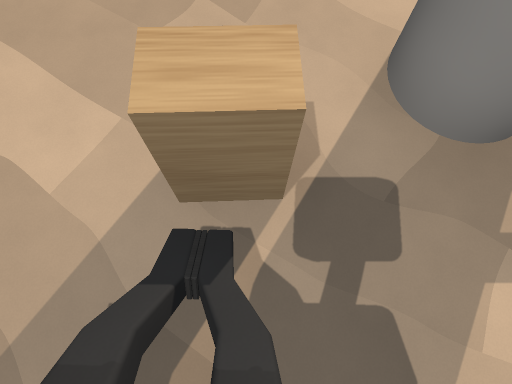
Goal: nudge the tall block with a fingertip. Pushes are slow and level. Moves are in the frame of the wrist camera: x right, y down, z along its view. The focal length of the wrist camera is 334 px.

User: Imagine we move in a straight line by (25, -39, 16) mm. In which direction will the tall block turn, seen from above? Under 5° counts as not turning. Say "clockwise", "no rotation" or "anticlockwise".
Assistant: anticlockwise

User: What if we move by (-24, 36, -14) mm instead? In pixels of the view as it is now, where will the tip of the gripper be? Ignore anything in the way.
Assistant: (126, 350)

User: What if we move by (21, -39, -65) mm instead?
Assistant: (257, 83)

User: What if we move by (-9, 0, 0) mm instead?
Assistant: (180, 239)

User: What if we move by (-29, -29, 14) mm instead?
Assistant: (141, 167)
